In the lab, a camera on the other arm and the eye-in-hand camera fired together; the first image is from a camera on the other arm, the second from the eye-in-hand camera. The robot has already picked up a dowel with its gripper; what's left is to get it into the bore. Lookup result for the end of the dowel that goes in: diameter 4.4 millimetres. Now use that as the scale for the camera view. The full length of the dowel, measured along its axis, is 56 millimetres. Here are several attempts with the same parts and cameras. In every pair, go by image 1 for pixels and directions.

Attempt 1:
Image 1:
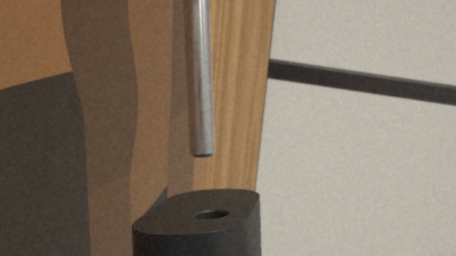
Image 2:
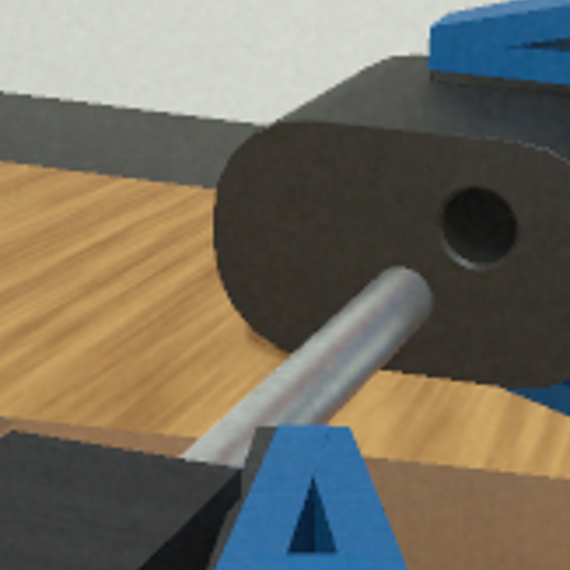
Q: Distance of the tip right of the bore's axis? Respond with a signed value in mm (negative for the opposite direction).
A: -1.1
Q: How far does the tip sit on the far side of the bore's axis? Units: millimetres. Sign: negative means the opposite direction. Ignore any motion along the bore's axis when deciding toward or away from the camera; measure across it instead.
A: 2.0
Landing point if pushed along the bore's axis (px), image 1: (204, 211)

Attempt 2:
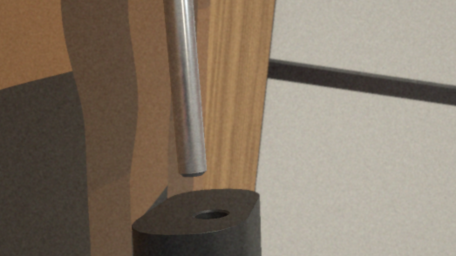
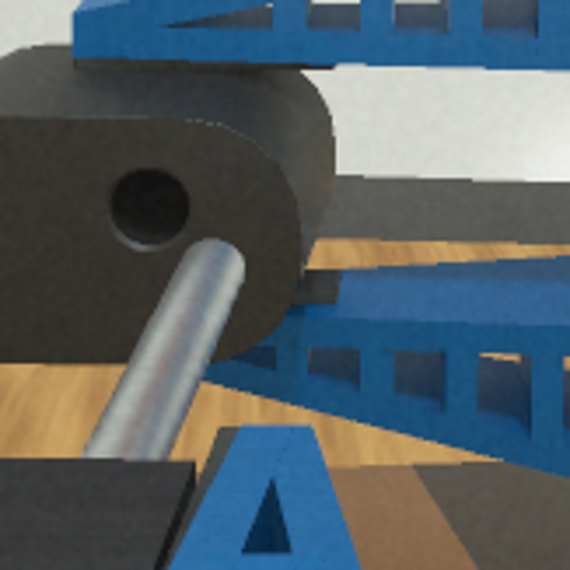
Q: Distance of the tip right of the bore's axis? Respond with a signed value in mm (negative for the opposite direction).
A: -2.7
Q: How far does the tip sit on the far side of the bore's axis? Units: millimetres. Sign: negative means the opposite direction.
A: -5.8
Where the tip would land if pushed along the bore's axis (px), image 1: (195, 224)

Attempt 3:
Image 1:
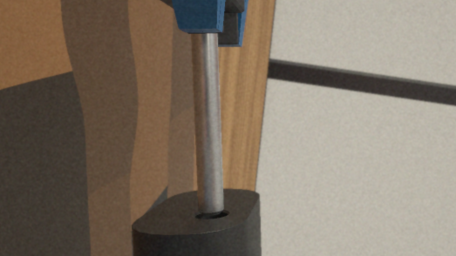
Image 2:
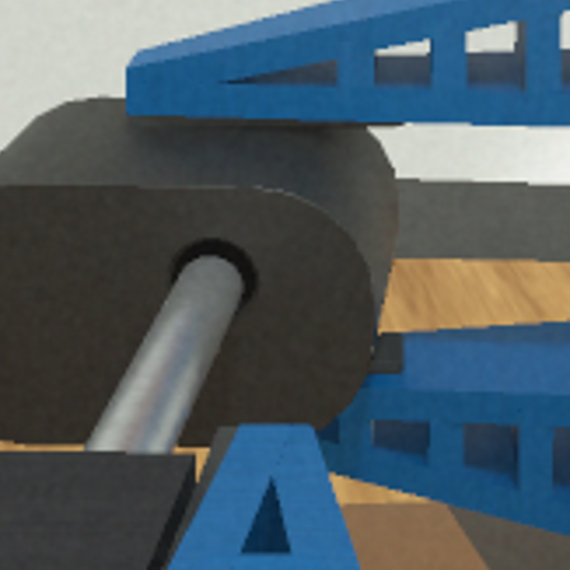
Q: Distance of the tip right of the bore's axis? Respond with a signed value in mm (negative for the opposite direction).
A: 0.0
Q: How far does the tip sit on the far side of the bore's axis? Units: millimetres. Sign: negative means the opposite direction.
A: 0.0
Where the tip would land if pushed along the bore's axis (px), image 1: (211, 214)

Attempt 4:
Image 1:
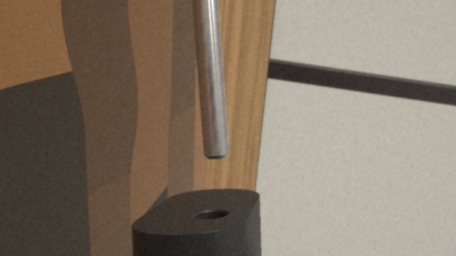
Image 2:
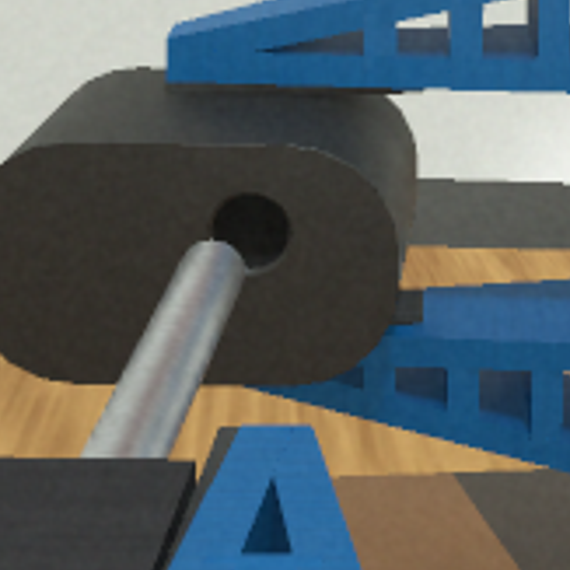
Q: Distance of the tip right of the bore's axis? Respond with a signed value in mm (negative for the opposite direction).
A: 1.3
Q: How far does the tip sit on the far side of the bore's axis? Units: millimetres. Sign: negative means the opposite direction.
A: 0.5
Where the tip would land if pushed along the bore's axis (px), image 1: (219, 212)

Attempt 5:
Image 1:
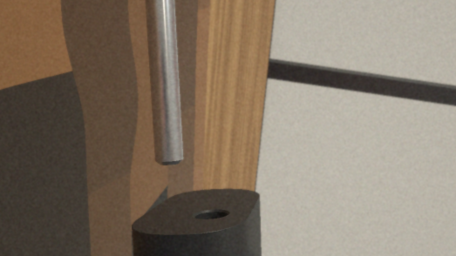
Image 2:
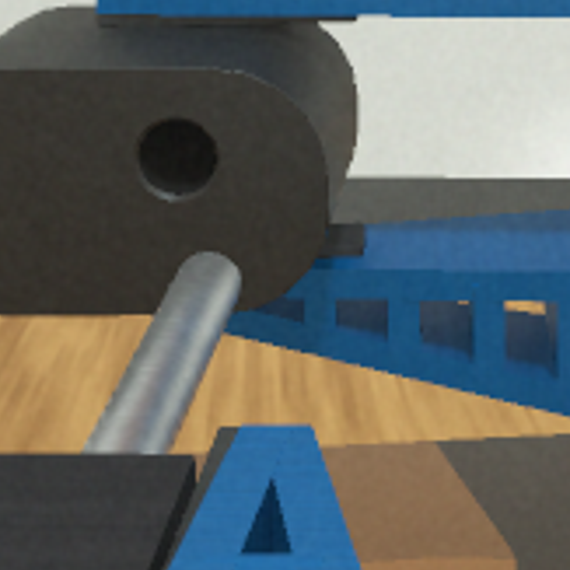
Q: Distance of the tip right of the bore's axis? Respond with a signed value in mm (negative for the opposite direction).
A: -6.5
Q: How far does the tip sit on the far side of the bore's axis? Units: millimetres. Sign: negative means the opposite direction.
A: -2.4
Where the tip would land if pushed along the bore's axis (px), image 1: (172, 221)
